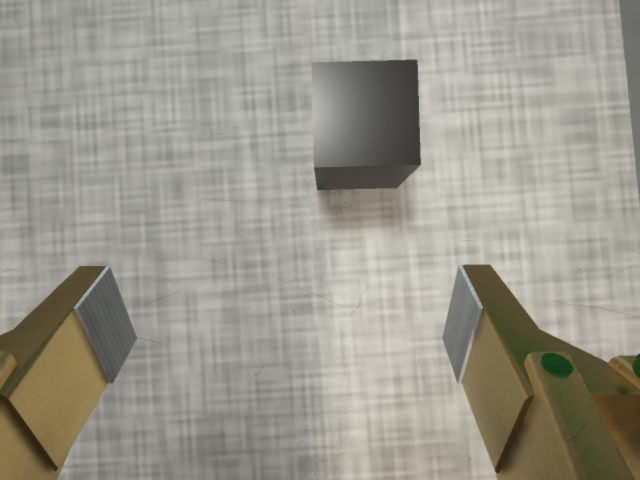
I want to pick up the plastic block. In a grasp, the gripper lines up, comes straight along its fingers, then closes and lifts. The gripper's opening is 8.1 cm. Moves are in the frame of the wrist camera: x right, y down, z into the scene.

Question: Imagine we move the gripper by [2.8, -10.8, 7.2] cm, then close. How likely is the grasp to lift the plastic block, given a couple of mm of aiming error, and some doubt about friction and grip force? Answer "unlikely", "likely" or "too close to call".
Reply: unlikely

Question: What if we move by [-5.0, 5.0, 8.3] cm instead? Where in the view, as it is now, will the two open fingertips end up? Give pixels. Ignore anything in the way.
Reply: [106, 383] and [281, 383]

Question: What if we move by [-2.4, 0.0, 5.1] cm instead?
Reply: [129, 282] and [342, 281]

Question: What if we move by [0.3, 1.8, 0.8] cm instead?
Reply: [152, 367] and [451, 367]

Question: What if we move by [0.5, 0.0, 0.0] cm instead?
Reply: [144, 304] and [469, 303]

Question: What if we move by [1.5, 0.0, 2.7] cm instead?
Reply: [213, 290] and [467, 289]
